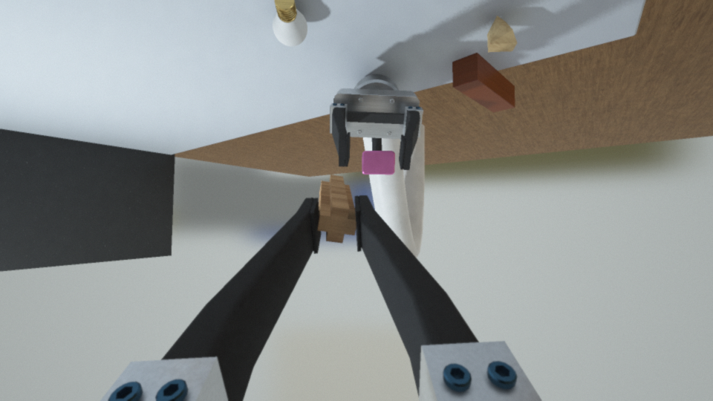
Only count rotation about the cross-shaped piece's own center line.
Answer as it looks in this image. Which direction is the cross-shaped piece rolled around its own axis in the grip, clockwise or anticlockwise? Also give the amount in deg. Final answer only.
13° clockwise
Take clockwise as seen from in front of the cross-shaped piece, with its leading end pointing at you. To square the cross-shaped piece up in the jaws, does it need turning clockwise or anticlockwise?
Clockwise
